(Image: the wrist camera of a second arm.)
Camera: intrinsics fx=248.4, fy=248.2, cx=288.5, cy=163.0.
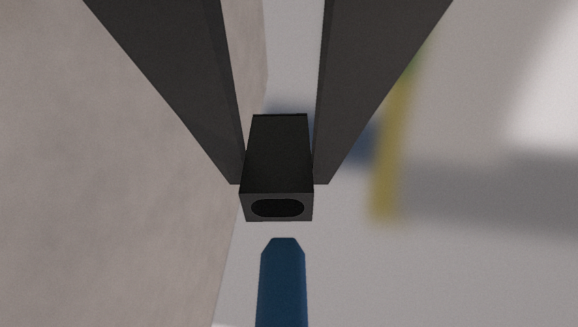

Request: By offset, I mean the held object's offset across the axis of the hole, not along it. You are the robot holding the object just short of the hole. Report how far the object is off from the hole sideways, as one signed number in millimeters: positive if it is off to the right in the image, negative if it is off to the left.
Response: +1.8 mm
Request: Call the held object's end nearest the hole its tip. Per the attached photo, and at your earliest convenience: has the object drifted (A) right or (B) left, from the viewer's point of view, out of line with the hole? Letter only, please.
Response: A
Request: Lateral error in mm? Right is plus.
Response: 1.8 mm
